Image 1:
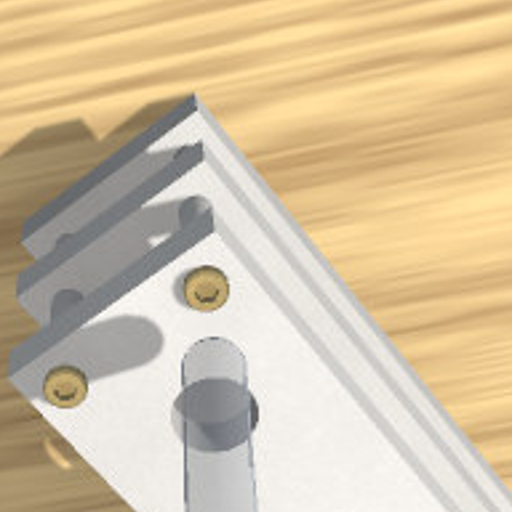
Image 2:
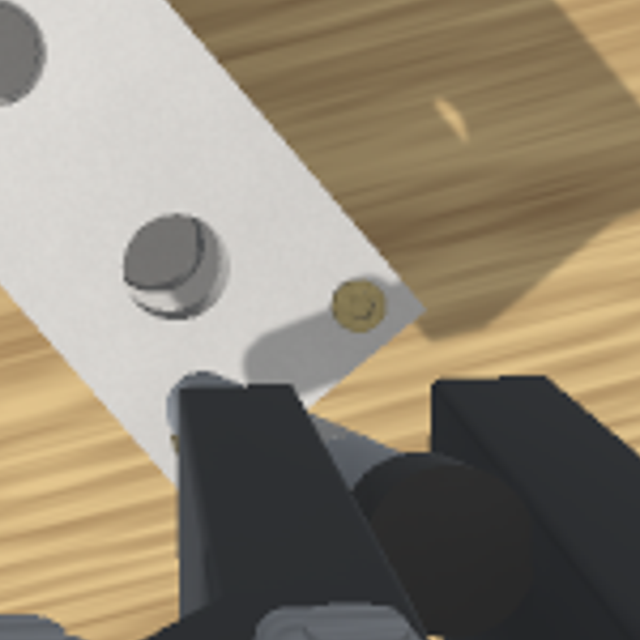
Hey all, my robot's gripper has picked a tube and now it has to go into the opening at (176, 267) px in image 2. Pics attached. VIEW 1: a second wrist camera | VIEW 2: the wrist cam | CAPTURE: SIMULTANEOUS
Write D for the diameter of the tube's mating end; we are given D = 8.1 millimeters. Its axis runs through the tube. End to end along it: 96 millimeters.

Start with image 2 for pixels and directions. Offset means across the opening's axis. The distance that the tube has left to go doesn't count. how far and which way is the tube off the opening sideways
1.9 mm right
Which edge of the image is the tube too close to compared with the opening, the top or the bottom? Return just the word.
bottom
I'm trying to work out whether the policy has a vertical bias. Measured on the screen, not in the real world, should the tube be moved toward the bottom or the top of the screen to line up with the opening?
Top
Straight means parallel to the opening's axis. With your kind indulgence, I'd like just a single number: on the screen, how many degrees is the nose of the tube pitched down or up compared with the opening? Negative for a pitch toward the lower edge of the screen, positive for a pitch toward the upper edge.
-6.3°
